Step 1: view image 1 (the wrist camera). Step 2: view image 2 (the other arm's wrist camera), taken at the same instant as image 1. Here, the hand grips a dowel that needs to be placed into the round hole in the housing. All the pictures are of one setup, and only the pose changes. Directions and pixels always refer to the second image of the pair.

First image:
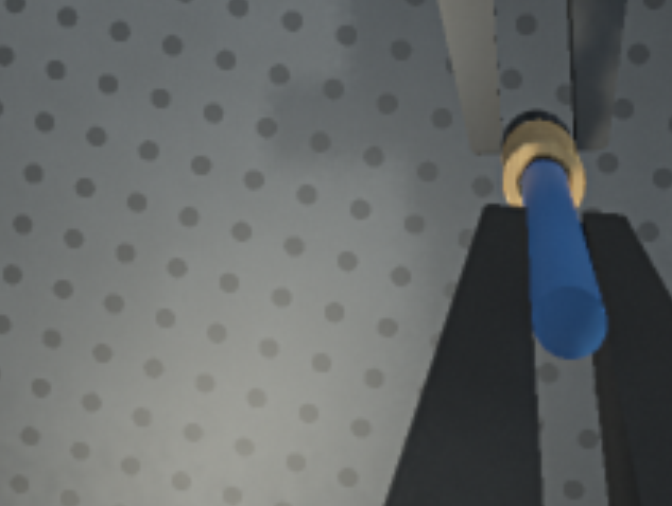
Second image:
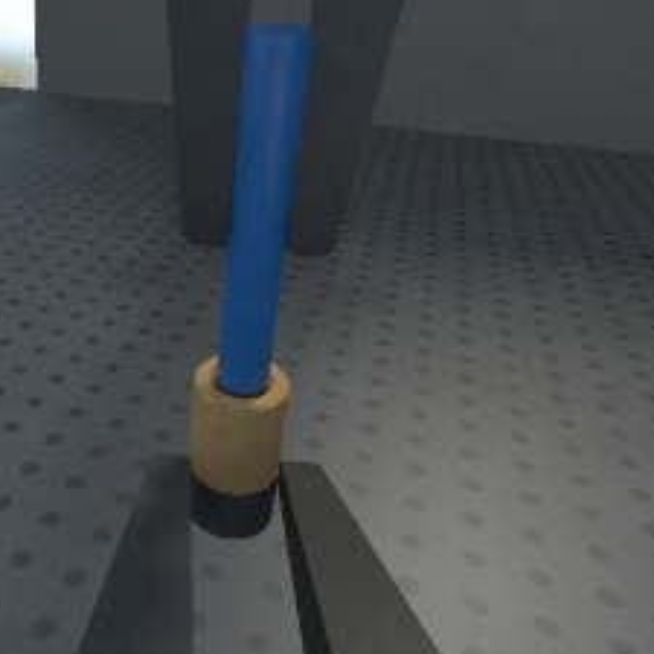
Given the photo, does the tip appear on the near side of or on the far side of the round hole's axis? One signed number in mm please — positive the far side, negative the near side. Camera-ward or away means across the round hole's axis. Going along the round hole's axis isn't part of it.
0.1
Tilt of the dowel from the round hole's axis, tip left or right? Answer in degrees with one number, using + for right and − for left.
0
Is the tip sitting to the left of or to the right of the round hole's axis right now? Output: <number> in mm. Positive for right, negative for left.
0.0
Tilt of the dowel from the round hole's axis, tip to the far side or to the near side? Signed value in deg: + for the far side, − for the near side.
0
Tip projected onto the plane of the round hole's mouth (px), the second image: [242, 378]

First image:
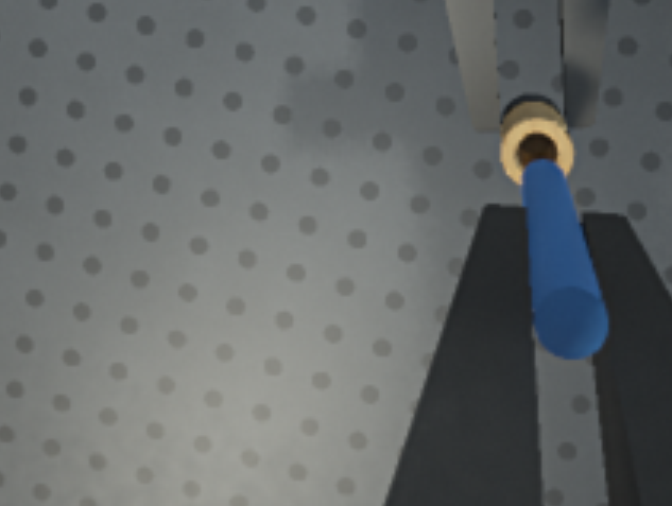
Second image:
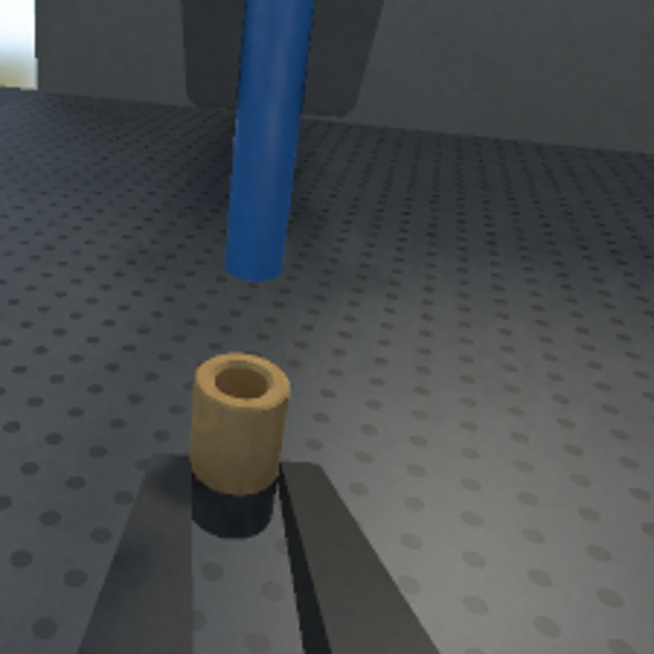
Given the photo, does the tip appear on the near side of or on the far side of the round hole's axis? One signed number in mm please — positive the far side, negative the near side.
0.0
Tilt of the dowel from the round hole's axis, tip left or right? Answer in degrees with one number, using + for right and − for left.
0
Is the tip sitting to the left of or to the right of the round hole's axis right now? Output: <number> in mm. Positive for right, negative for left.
0.0
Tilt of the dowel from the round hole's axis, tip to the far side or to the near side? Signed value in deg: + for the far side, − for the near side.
0
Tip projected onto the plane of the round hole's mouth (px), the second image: [242, 378]

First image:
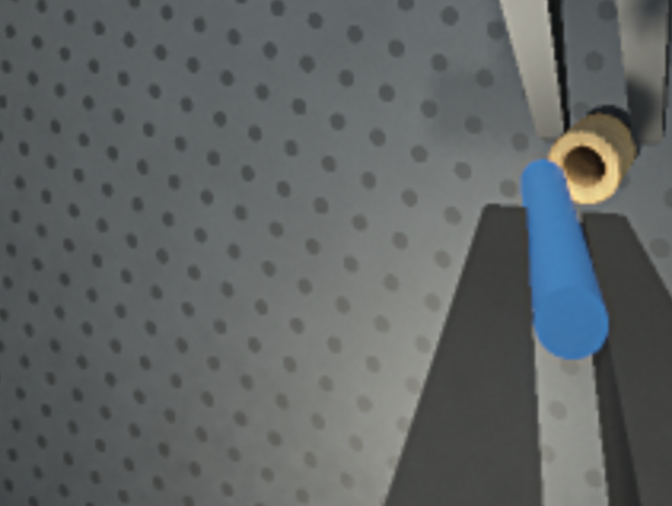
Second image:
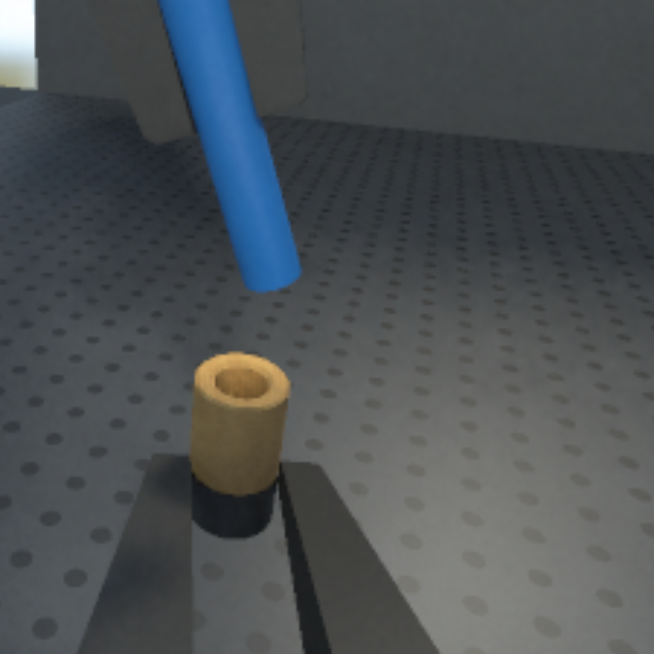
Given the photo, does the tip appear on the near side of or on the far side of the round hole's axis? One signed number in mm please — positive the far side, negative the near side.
-1.8
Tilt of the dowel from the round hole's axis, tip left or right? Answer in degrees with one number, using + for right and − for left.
19
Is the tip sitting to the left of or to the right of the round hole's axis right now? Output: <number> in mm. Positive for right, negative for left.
2.5
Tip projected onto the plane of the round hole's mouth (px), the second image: [259, 389]

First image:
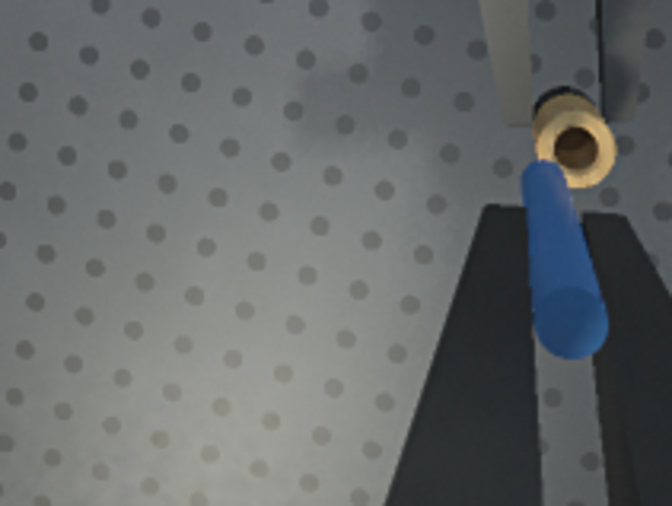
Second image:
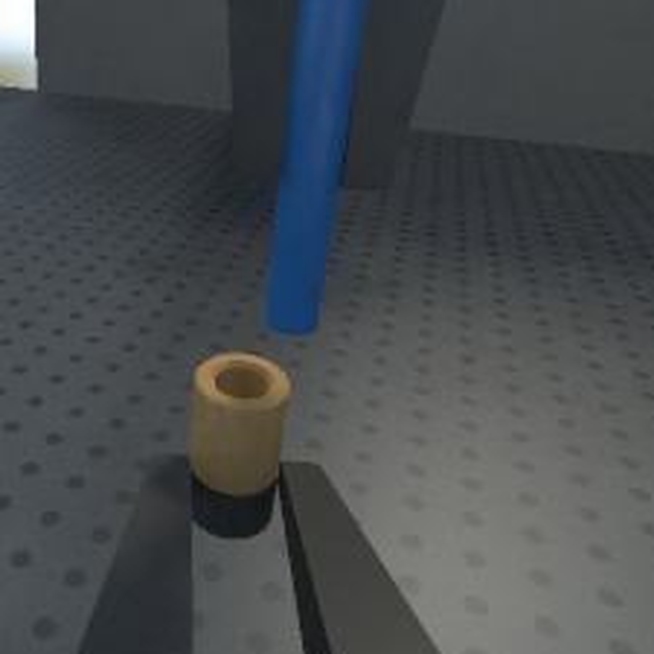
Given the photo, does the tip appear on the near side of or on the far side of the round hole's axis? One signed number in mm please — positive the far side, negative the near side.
3.8
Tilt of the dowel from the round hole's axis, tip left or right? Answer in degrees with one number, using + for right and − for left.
0
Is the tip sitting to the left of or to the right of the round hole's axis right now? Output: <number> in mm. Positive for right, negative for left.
5.7
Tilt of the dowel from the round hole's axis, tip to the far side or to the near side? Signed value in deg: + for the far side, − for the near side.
0
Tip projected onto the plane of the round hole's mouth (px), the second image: [284, 369]

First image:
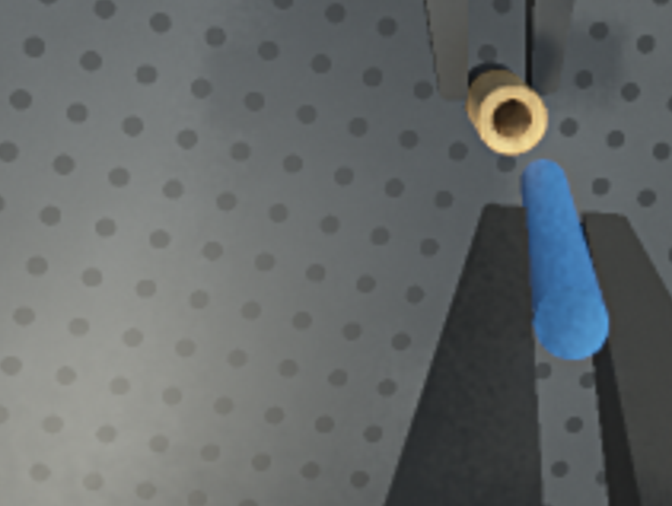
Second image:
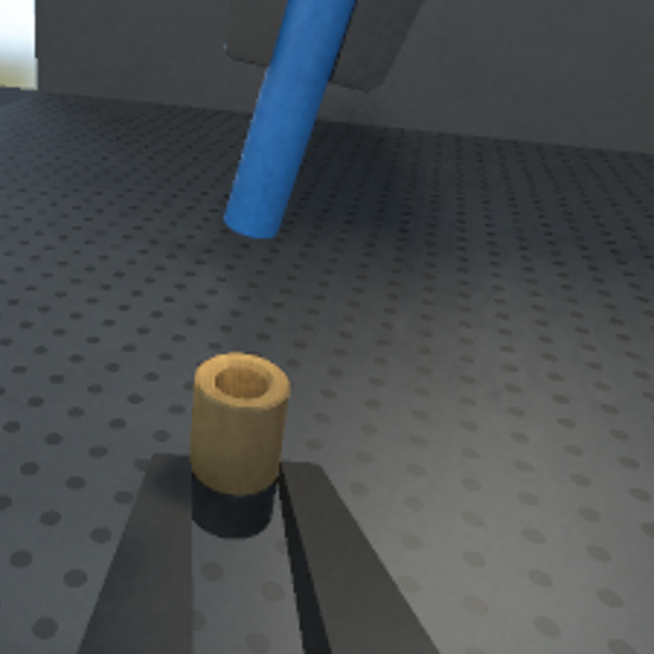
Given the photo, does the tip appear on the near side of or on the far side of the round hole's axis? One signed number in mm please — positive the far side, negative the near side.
4.6
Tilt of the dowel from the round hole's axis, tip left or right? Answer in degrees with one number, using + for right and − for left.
-11
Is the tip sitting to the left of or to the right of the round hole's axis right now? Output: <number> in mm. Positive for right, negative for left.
-0.8
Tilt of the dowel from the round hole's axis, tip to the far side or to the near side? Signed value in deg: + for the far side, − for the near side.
1
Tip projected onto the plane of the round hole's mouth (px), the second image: [238, 359]

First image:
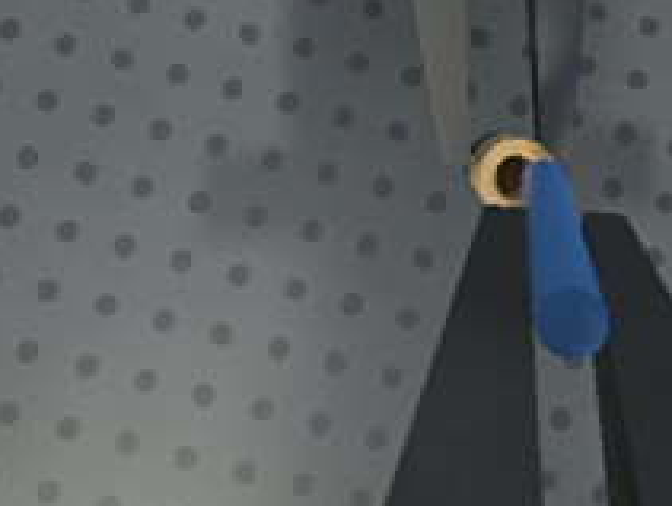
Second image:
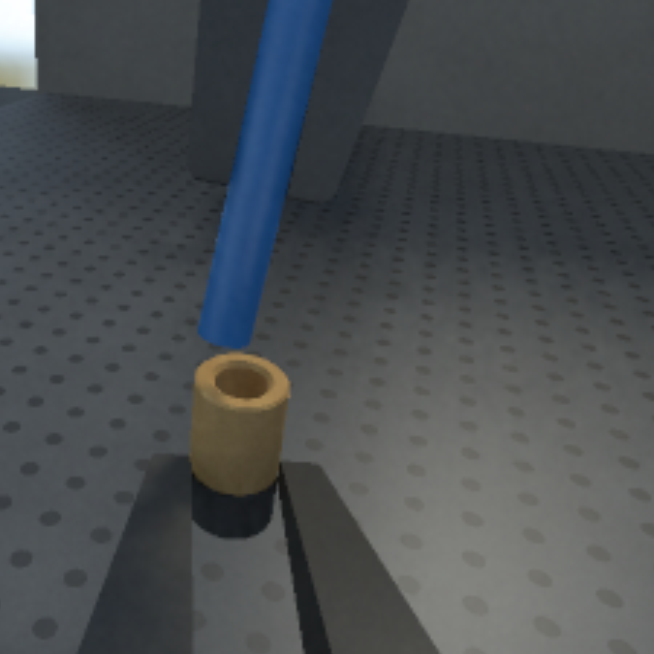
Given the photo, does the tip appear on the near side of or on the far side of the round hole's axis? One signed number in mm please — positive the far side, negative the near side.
0.1
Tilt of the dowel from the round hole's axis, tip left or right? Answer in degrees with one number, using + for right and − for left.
-7
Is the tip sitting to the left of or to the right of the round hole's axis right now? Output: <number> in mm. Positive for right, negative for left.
-3.0
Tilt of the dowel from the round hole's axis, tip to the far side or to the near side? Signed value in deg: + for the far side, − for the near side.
-12
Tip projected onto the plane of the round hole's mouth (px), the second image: [220, 376]
